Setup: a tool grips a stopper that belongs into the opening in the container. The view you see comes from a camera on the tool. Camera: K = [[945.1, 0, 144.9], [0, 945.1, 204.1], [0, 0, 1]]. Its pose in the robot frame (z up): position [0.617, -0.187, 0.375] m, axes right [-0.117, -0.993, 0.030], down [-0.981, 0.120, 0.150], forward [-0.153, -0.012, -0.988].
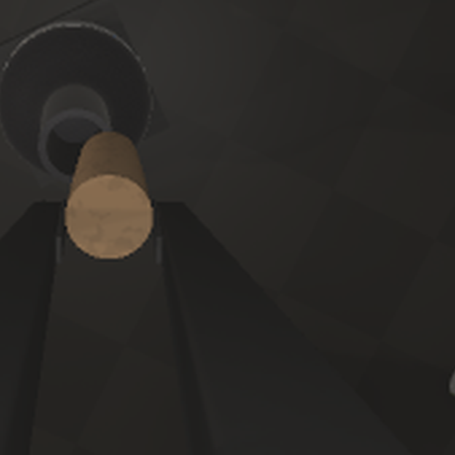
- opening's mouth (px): [76, 146]
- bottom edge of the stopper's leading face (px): [109, 188]
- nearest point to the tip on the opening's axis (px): [77, 167]
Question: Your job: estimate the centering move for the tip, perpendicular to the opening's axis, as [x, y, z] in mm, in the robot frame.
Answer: [-0.8, 6.9, 0.2]
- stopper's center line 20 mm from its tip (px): [109, 184]
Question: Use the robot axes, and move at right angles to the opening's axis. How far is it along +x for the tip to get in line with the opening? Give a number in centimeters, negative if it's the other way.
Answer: -0.08
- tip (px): [109, 160]
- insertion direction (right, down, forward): [-0.08, -0.25, 0.96]
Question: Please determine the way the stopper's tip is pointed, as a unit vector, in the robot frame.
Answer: [0.13, -0.01, -0.99]
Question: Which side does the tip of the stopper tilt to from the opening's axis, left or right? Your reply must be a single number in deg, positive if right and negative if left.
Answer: 2
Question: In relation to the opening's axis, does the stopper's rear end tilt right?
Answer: no
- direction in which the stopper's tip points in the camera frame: [-0.04, -0.27, 0.96]
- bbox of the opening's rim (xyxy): [45, 116, 106, 176]
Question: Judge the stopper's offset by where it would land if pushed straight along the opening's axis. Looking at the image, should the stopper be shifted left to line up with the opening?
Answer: Yes
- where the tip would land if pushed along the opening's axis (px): [105, 139]
